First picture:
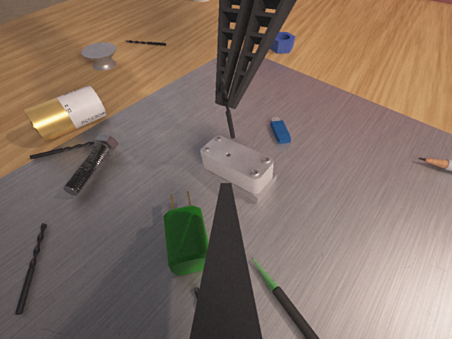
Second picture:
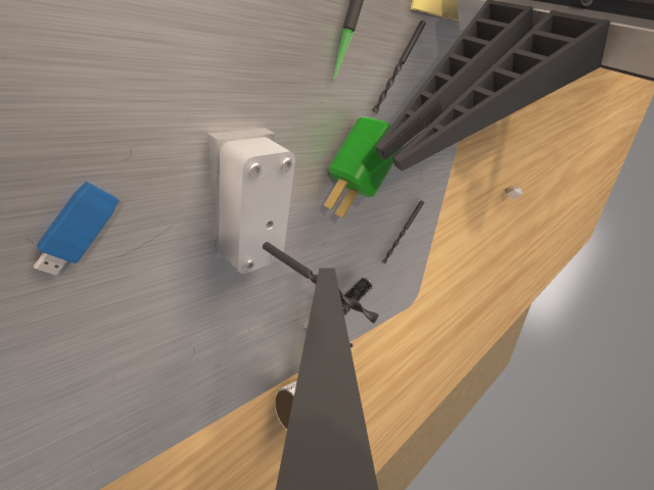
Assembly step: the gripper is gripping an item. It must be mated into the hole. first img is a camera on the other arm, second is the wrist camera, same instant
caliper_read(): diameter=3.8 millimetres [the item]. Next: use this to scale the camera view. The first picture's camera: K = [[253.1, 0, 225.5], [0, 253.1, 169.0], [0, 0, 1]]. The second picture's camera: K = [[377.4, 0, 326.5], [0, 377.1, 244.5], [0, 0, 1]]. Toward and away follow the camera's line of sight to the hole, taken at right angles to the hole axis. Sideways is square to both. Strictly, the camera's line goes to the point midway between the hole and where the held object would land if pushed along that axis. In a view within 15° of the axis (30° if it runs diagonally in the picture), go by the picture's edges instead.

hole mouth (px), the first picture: [228, 154]
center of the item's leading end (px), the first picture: [233, 137]
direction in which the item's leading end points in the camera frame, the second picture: [-0.76, -0.45, 0.47]
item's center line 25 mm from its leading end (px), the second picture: [305, 272]
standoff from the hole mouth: 11.0 mm
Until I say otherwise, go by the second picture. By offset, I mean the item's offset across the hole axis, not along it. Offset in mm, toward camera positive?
6.0 mm
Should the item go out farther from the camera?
Yes
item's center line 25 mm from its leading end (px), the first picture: [228, 114]
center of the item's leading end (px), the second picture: [264, 245]
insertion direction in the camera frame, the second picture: [-0.67, -0.50, 0.55]
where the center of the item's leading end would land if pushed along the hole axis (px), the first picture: [233, 147]
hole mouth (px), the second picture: [269, 225]
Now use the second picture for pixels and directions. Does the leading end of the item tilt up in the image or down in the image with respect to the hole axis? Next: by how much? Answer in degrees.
6 degrees down
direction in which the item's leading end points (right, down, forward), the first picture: [0.16, 0.59, 0.79]
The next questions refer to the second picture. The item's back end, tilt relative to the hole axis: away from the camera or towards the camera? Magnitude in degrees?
5 degrees away
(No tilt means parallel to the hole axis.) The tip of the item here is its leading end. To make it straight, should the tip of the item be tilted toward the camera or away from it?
The tip should be tilted 5° away from the camera.
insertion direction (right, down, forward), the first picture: [0.08, 0.68, 0.73]
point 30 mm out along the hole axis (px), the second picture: [310, 257]
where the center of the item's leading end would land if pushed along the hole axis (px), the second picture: [251, 233]
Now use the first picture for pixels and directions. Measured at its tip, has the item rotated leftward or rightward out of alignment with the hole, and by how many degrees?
Rightward, 5°
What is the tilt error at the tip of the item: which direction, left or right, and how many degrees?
Right, 5°
